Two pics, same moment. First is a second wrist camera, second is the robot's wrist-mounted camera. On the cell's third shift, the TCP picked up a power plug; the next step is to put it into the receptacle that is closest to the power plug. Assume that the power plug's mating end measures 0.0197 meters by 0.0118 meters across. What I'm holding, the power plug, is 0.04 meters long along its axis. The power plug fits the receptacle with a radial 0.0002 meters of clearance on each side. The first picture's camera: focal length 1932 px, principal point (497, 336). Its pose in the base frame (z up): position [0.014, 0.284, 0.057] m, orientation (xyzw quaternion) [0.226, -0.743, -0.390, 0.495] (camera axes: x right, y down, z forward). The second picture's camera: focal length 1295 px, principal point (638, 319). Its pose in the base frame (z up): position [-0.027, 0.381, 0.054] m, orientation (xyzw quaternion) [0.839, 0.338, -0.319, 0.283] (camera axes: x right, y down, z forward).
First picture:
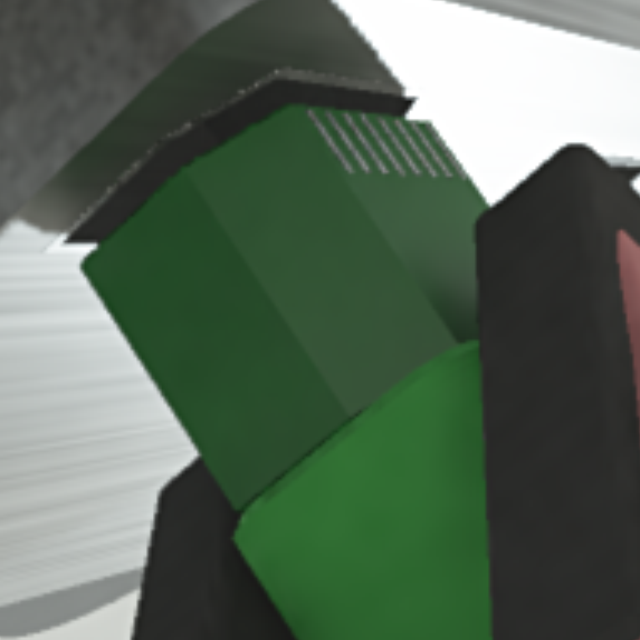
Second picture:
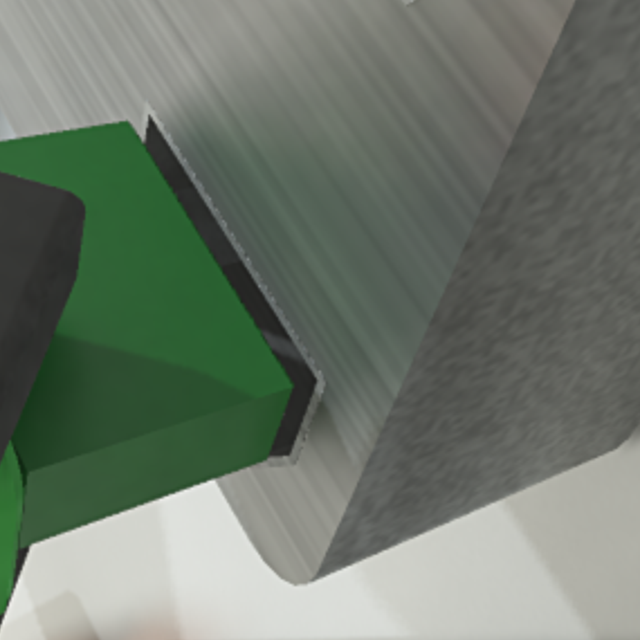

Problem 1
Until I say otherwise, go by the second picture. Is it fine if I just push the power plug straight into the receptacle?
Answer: Yes. It's lined up and straight, so guide it straight in.

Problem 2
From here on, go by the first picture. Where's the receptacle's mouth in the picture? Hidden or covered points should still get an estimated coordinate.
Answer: (265, 167)

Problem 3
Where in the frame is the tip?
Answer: (278, 185)

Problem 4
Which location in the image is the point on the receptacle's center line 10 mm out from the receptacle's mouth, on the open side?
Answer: (379, 332)

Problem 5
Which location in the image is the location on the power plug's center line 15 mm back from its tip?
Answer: (450, 438)

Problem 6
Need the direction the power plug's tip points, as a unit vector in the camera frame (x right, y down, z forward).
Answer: [-0.56, -0.81, 0.20]

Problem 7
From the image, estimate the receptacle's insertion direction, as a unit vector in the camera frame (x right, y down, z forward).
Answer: [-0.56, -0.80, 0.21]

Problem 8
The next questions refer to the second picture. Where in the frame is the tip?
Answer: (193, 312)

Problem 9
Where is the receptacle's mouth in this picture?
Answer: (212, 308)

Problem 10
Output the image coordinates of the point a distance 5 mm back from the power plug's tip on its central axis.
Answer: (107, 336)

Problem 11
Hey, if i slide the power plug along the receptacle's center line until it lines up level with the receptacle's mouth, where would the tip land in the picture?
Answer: (212, 307)

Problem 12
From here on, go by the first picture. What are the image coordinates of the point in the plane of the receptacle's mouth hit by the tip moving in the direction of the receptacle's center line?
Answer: (266, 167)
